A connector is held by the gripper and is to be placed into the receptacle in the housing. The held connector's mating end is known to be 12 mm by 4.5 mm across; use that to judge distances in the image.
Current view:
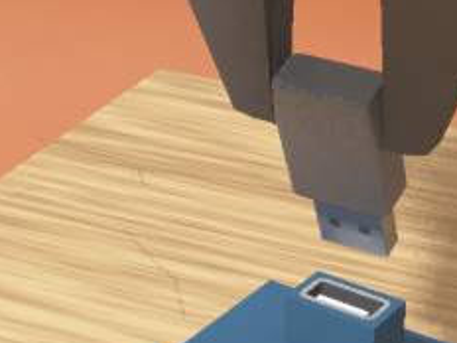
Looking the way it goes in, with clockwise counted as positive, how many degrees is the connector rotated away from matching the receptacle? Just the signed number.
-5

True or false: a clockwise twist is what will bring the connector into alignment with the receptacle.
True

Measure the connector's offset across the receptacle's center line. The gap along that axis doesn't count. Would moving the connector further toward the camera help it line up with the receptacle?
Yes

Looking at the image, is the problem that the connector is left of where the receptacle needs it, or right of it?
It's right of it.

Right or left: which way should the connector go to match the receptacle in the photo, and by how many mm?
Left, 2.2 mm

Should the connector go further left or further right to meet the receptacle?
left

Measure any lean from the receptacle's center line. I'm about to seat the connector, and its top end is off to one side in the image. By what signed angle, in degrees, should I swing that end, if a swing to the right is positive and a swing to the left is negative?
8°

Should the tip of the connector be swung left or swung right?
It should be swung left.

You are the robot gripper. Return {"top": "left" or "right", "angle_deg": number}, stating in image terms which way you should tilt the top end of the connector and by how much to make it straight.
{"top": "right", "angle_deg": 8}

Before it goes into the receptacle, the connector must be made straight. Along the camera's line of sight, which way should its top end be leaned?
Away from the camera
